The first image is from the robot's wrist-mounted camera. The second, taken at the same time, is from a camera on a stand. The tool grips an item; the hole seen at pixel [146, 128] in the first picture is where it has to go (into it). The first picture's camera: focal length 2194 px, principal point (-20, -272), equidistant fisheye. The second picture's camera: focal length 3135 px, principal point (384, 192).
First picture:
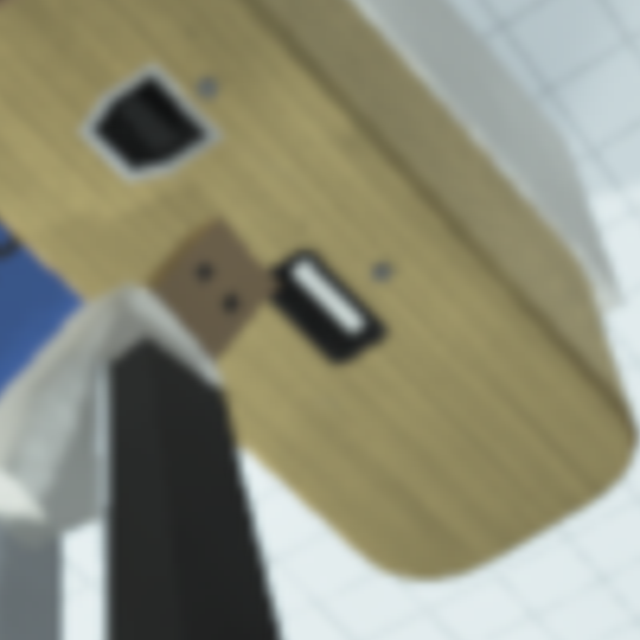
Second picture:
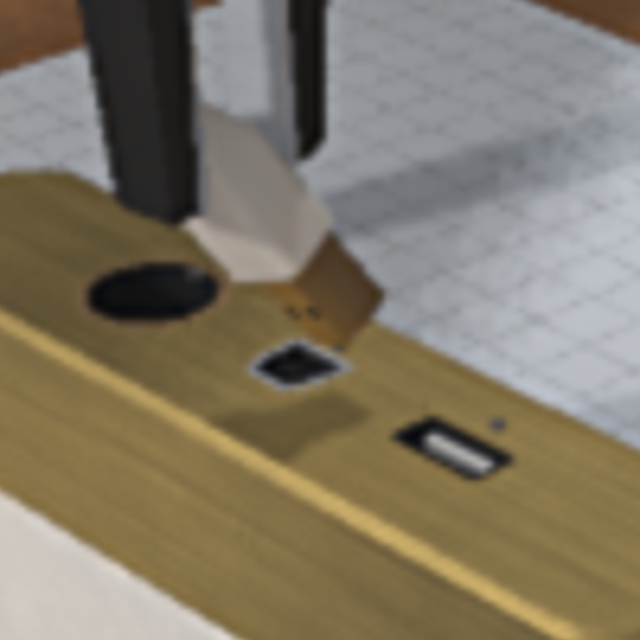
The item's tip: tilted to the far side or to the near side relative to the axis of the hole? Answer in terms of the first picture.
Near side
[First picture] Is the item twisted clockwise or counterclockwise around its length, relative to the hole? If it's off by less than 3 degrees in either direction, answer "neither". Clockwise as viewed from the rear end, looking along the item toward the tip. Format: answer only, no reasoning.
Counterclockwise
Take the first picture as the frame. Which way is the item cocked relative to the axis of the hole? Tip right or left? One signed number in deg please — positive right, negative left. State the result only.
34
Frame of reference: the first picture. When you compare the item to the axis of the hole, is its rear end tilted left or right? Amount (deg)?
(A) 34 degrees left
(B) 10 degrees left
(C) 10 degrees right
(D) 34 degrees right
A
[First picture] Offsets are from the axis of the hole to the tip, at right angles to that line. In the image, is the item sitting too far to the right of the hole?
Yes
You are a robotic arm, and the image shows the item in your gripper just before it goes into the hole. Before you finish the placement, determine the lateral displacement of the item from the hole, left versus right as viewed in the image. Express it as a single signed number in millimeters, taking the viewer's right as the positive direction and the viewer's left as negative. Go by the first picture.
+5.6 mm
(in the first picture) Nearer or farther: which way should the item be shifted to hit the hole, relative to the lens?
Nearer
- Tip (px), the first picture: (224, 260)
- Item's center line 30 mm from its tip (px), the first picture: (32, 486)
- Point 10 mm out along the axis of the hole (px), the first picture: (152, 194)
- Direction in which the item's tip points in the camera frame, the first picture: [0.56, -0.43, 0.71]
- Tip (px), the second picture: (349, 322)
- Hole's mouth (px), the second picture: (295, 366)
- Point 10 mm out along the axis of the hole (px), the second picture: (290, 288)
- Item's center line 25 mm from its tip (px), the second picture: (213, 169)
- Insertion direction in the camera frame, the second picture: [0.04, 0.90, 0.42]
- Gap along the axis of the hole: 9.3 mm
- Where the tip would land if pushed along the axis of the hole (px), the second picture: (353, 395)
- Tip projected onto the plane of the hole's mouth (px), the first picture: (217, 197)
